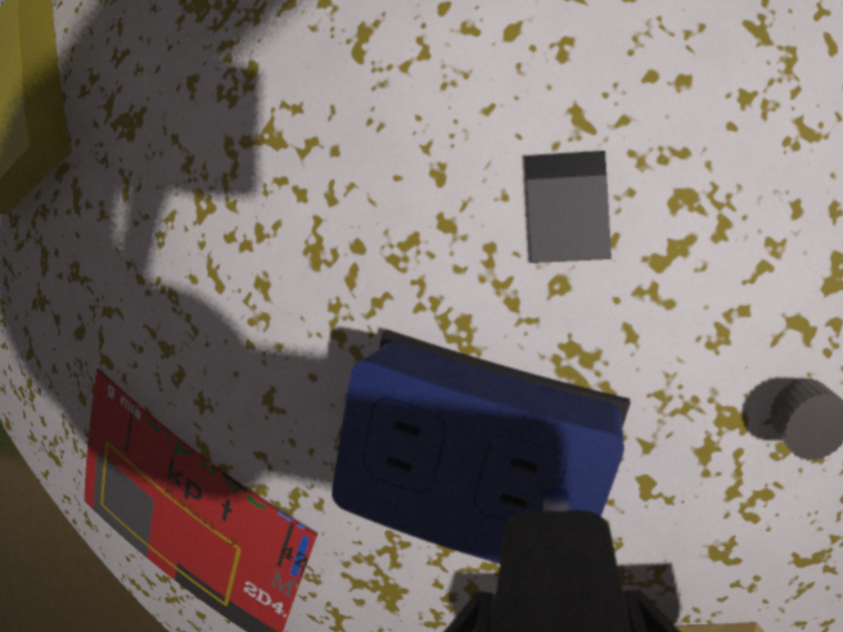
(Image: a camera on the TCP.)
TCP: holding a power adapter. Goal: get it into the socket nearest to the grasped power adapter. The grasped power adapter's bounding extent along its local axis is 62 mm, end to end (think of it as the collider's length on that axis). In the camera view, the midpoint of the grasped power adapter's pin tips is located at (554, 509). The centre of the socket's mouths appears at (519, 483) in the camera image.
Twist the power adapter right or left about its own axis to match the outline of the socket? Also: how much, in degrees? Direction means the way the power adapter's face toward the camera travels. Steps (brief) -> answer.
Across its leading end, its midline runs from (543, 509) to (566, 509)
Matched to the socket, that would run from (543, 507) to (566, 512)
So it's rolled about 14° left
So: Right, 14°
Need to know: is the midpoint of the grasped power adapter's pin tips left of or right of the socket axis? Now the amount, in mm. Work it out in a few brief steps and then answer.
Leading end at (554, 509), socket at (519, 483)
Gap along the axis ≈ 9.2 mm
Pushed straight in, it lands at (557, 493)
Its miss has a component of 39.5 px right
Scale that way ≈ 3.52 px/mm
Offset = 39.5 / 3.52 = 11.2 mm
So: Right, 11.2 mm
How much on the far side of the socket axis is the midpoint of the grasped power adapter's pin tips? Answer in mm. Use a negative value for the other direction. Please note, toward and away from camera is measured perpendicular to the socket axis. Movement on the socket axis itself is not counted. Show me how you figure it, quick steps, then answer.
Leading end at (554, 509), socket at (519, 483)
Gap along the axis ≈ 9.2 mm
Pushed straight in, it lands at (557, 493)
Its miss has a component of 2.5 px farther from the camera
Scale that way ≈ 2.92 px/mm
Offset = 2.5 / 2.92 = 0.9 mm
So: +0.9
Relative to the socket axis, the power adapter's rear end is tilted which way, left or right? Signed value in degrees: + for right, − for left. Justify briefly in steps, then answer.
Leading end at (554, 509)
30 mm back along its center line: (557, 577)
If it were straight, that would be at (544, 574)
The difference has a component of 14.2 px right
At about 4.48 px/mm, that's 14.2 / 4.48 = 3.2 mm
Its rear end leans asin(3.2 / 30) = 6° that way, so its leading end points left
So: +6
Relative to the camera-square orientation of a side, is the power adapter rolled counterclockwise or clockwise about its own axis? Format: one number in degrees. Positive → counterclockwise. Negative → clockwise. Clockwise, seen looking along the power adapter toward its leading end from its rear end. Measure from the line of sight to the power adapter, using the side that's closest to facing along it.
-2
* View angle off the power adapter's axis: 33°
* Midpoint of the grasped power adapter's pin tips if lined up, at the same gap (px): (514, 498)
